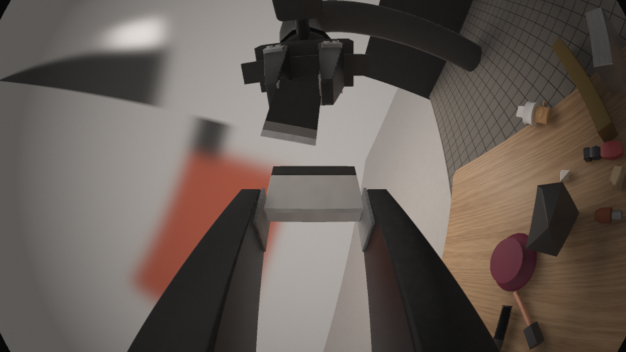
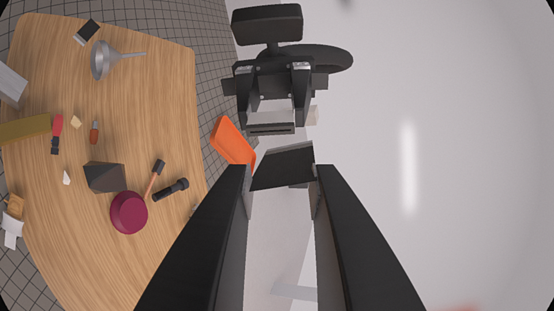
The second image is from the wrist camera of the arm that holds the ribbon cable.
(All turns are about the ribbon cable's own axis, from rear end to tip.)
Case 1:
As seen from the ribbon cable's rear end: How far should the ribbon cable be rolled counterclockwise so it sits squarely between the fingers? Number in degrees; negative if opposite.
-15
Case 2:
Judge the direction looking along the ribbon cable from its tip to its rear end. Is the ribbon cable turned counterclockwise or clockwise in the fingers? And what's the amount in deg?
15 degrees clockwise
